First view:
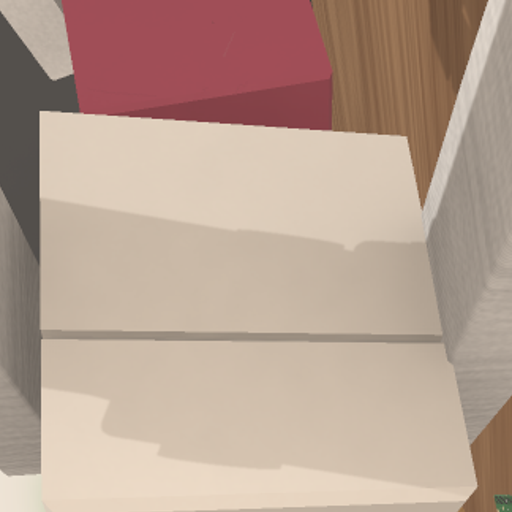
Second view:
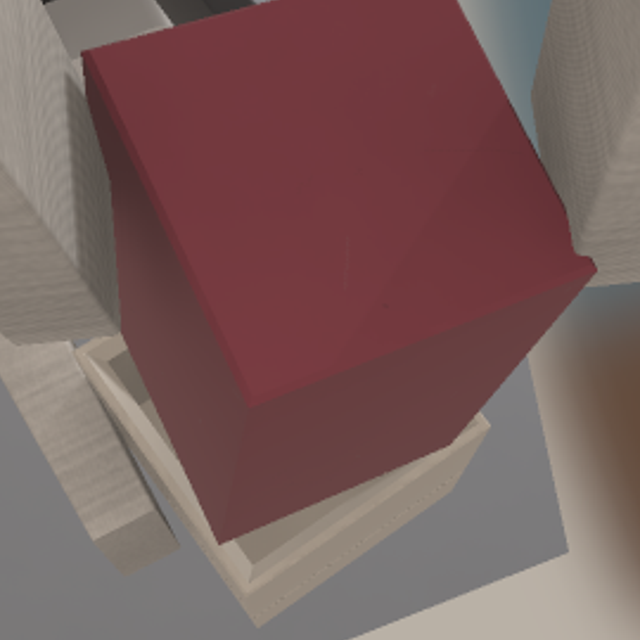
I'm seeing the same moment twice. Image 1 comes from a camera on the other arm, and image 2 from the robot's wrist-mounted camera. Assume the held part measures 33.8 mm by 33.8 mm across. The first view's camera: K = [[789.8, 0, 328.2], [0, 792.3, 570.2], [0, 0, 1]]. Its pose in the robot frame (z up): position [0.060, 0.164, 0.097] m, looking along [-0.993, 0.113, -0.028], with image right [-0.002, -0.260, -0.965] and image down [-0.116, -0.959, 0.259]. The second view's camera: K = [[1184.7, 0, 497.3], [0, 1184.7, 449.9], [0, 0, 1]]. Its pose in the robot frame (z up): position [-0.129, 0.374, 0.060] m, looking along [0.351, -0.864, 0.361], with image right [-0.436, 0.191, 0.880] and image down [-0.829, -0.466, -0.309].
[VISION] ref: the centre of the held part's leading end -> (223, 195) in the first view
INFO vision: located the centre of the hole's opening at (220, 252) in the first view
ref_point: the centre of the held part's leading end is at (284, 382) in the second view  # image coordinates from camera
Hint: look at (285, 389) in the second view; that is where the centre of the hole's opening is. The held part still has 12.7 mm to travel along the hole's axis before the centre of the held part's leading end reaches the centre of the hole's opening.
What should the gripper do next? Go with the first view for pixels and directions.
Tilt the held part's back end 5.9° right, pivoting on its tip. Roll it 10.3° counterclockwise, as seen from its back end. Shift the held part 1 mm left and 3 mm toward the camera. Then push it straight in.
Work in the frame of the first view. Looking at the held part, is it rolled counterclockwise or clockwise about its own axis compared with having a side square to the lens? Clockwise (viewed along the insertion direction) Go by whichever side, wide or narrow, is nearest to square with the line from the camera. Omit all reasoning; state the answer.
Counterclockwise
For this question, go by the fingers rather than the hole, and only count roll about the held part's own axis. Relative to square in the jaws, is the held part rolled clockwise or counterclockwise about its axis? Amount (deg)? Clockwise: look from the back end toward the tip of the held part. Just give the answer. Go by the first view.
18.9° counterclockwise
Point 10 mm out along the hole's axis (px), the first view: (215, 197)
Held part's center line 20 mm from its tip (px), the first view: (201, 101)
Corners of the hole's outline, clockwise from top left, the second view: (104, 357), (316, 227), (460, 420), (252, 563)
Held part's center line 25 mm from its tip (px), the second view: (304, 314)
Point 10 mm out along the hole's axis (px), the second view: (284, 368)
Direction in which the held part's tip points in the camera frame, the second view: [-0.26, 0.26, 0.93]
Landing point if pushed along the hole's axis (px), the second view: (285, 407)
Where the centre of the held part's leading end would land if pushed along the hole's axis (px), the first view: (230, 263)
